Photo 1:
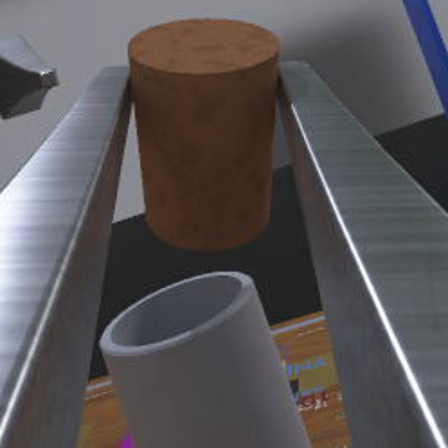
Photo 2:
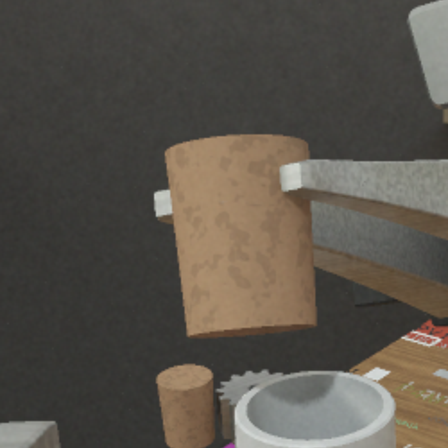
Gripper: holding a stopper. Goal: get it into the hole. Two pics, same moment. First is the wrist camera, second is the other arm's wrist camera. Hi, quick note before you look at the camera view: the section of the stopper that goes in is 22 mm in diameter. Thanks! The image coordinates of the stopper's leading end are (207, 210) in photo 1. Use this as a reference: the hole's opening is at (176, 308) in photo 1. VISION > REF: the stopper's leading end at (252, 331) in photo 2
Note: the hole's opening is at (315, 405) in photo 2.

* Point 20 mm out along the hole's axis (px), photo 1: (136, 190)
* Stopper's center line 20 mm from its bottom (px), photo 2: (242, 210)
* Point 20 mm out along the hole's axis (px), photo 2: (309, 295)
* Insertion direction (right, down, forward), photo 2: [-0.01, 0.91, 0.41]
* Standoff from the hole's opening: 12.6 mm
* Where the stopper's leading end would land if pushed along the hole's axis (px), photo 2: (257, 399)
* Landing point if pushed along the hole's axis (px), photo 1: (233, 282)

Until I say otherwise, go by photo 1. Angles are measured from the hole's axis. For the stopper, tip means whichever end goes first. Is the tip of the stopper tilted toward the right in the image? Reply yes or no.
no

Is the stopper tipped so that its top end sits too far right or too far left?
right

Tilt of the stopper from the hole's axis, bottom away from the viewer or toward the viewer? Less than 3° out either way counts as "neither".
Away

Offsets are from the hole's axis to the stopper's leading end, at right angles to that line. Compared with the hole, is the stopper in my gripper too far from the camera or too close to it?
It's too far from the camera.

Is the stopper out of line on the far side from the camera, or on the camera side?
On the far side from the camera, 1.0 mm.

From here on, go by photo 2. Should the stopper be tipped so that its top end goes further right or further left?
right

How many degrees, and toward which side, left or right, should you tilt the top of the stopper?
2 degrees, right
